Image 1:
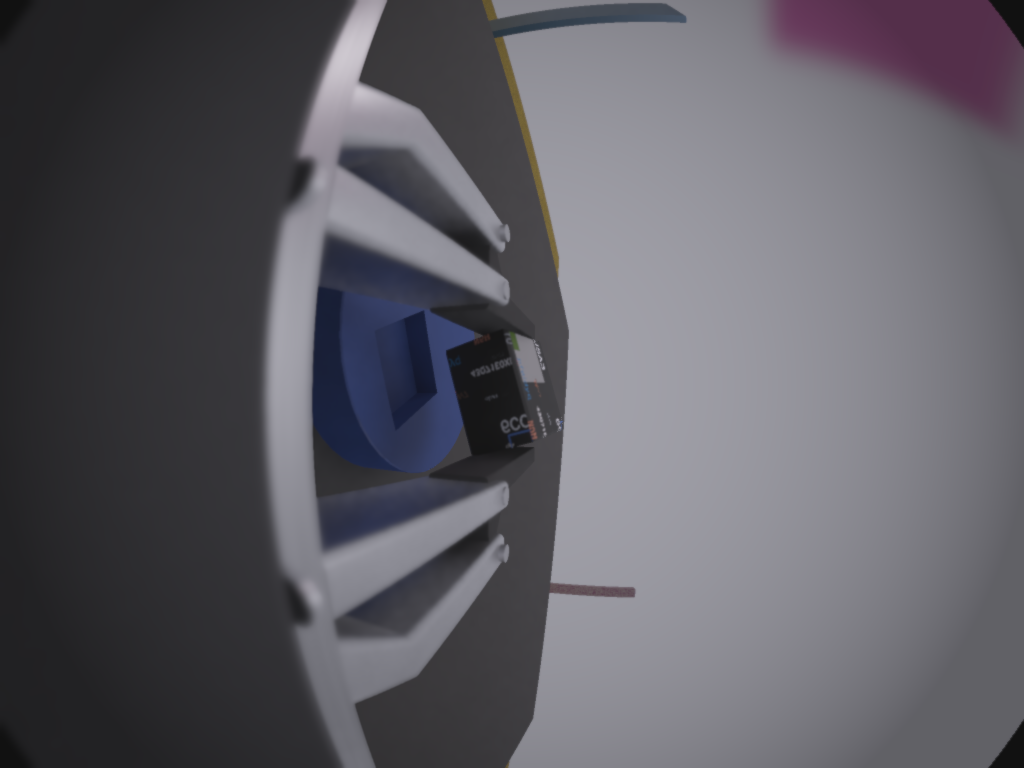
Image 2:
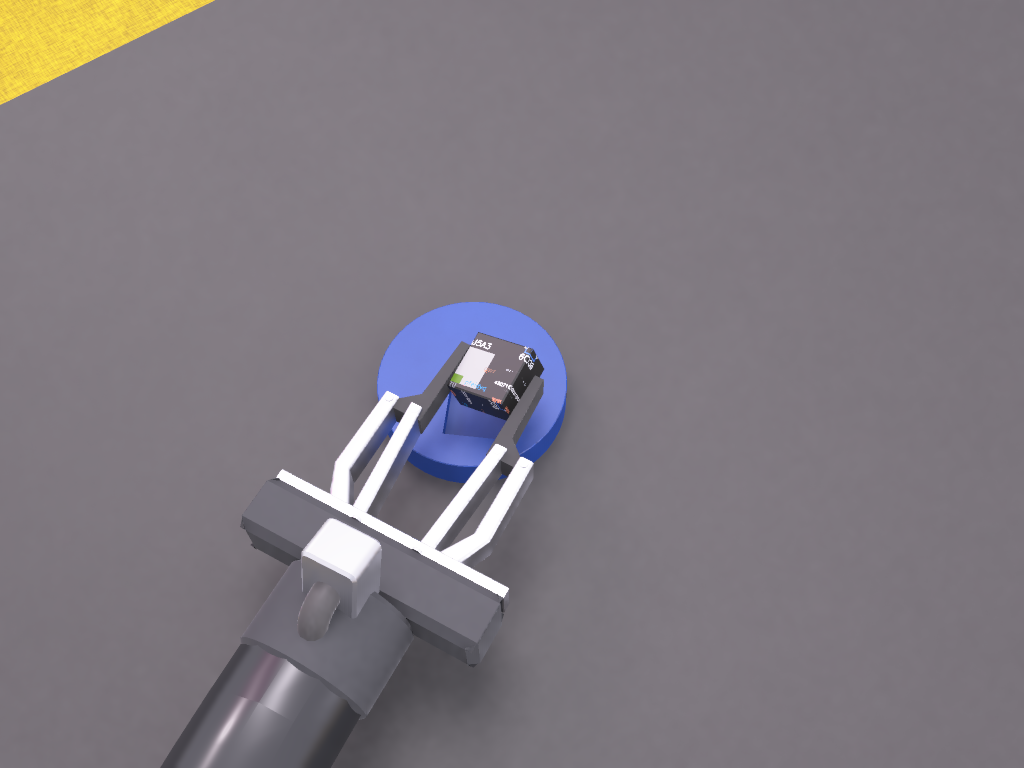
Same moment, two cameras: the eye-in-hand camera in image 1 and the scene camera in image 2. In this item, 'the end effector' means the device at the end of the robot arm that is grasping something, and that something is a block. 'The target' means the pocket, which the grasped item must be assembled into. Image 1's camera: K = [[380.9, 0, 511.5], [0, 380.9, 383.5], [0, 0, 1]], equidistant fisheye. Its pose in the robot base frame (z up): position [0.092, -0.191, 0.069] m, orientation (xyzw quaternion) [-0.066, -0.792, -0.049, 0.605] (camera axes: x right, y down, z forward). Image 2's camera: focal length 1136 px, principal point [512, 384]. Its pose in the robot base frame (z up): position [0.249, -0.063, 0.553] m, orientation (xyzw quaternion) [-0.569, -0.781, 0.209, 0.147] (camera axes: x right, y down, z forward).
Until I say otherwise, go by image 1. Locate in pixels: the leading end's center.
[481, 401]
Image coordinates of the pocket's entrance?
[410, 366]
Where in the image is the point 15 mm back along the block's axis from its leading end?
[519, 390]
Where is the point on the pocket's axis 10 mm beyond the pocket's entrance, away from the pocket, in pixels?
[433, 365]
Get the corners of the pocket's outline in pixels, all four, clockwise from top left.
[374, 330], [424, 310], [437, 392], [395, 431]
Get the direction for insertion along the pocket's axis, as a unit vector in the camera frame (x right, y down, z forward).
[-0.96, 0.00, 0.26]
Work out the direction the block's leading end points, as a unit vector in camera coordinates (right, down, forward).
[-0.89, 0.28, 0.36]
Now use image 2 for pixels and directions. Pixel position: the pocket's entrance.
[478, 408]
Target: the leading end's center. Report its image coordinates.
[502, 387]
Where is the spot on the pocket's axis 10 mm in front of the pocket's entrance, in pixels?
[478, 399]
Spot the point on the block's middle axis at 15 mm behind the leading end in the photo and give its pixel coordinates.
[493, 373]
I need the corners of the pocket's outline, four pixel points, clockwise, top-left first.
[451, 378], [514, 384], [506, 440], [442, 433]
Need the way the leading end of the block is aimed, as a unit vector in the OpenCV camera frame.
[0.31, 0.50, 0.81]
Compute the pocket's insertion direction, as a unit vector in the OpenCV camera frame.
[0.01, 0.49, 0.87]
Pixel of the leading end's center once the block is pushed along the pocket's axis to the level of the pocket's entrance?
[503, 410]
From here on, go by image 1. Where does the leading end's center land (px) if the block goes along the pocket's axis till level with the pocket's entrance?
[416, 400]
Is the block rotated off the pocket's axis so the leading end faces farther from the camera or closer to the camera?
farther
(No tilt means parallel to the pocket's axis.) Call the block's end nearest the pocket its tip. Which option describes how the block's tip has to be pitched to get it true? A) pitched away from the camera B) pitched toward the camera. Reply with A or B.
B
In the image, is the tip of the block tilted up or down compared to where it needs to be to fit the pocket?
down
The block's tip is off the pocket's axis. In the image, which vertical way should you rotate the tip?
Up
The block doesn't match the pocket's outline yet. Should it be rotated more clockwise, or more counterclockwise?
It should be rotated more counterclockwise.
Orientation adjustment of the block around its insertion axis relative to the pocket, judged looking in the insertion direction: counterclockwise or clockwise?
counterclockwise
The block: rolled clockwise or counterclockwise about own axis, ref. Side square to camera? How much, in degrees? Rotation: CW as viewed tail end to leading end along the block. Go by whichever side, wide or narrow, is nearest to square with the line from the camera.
5.6 deg clockwise
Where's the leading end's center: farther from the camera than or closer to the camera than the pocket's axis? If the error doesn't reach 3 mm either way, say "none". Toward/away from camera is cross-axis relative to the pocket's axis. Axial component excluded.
farther
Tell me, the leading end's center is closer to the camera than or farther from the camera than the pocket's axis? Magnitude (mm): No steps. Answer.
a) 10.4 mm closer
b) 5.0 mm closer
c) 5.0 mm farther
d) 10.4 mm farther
c
